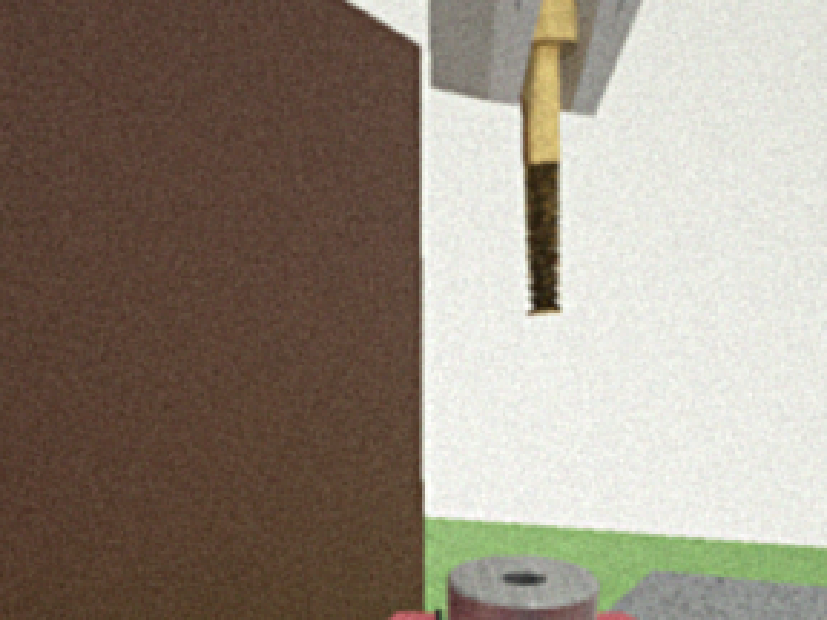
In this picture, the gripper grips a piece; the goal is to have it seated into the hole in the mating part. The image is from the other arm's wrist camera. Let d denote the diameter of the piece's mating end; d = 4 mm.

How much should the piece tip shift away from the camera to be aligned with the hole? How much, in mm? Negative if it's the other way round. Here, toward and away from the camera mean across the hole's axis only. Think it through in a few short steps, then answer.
Leading end at (544, 314), hole at (523, 577)
Gap along the axis ≈ 27.5 mm
Pushed straight in, it lands at (528, 563)
Its miss has a component of 14.3 px away from the camera
Scale that way ≈ 2.74 px/mm
Offset = 14.3 / 2.74 = 5.2 mm
Final answer: -5.2
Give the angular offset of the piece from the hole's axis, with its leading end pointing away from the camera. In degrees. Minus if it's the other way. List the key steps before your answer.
If it were straight, the piece would be seen about 87° from end-on
It's seen about 92° from end-on
Its back end leans 92 - 87 = 5° away from the camera, so its leading end points toward the camera
Final answer: -5
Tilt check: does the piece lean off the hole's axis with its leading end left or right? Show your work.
Leading end at (544, 314)
20 mm back along its center line: (539, 96)
If it were straight, that would be at (559, 91)
The difference has a component of 19.5 px left
At about 10.42 px/mm, that's 19.5 / 10.42 = 1.9 mm
Its back end leans asin(1.9 / 20) = 5° that way, so its leading end points right
Final answer: right
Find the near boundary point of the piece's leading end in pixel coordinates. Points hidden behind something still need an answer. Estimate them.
(544, 313)
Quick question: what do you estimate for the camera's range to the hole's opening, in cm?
10.0 cm
